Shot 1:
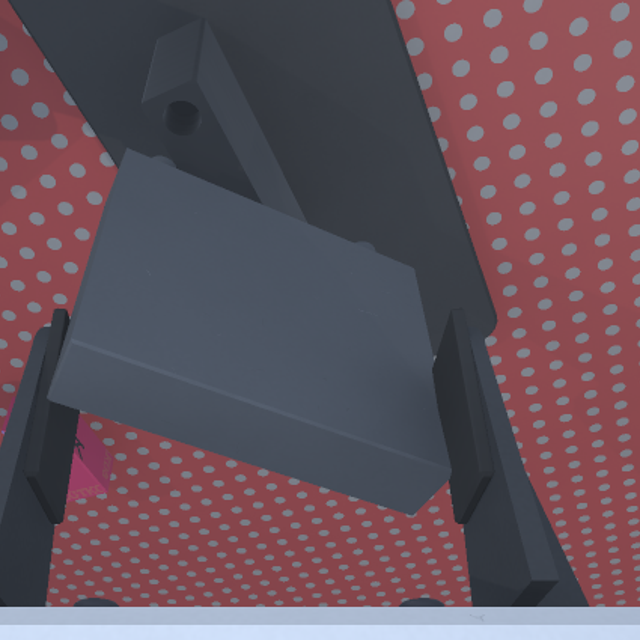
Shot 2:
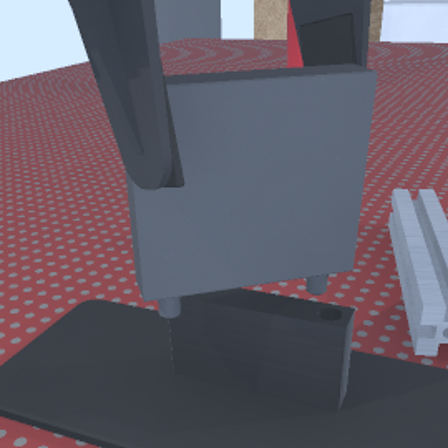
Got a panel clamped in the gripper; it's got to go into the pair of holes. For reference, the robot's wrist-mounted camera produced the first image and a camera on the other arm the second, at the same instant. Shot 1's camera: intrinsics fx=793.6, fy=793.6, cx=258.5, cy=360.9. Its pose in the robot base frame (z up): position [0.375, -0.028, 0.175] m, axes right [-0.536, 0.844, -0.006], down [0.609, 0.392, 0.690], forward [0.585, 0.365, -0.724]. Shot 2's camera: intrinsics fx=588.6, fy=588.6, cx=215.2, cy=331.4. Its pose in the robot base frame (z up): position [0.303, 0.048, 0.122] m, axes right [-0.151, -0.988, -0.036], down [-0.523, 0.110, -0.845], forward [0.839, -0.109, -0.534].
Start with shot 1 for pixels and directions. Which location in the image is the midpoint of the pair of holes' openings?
[234, 210]

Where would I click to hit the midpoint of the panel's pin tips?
[264, 212]

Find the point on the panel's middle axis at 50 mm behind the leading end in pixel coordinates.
[261, 383]

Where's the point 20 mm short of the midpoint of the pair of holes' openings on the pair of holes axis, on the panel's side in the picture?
[231, 269]

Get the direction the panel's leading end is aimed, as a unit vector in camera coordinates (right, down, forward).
[0.02, -0.67, 0.74]

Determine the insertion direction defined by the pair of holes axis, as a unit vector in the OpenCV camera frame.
[0.01, -0.69, 0.72]

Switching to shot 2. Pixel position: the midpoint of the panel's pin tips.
[245, 302]

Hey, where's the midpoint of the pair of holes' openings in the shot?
[257, 300]

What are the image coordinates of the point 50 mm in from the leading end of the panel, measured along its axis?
[247, 125]

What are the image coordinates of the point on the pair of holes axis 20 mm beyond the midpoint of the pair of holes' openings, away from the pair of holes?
[257, 239]

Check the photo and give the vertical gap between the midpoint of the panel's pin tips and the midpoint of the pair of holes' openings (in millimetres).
3 mm

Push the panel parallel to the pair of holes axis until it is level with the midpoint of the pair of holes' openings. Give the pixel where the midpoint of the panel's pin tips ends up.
[245, 309]

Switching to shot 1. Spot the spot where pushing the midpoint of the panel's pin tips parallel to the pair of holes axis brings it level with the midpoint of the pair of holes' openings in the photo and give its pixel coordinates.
[264, 205]

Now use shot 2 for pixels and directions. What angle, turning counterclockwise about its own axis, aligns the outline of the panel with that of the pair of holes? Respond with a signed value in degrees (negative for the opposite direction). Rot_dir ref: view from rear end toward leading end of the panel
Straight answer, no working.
-40

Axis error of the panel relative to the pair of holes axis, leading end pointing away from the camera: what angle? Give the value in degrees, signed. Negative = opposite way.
0

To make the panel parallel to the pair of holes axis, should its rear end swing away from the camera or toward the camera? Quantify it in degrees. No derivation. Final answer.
0 deg

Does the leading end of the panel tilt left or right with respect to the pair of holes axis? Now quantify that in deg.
left, 1 deg

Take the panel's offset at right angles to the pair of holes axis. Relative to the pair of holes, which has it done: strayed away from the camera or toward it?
toward

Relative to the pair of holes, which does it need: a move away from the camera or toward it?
away

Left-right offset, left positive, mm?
4 mm

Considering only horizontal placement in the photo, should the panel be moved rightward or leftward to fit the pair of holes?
It should be moved rightward.

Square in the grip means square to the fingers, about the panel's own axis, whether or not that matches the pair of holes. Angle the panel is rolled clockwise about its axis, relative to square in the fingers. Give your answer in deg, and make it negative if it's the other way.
25
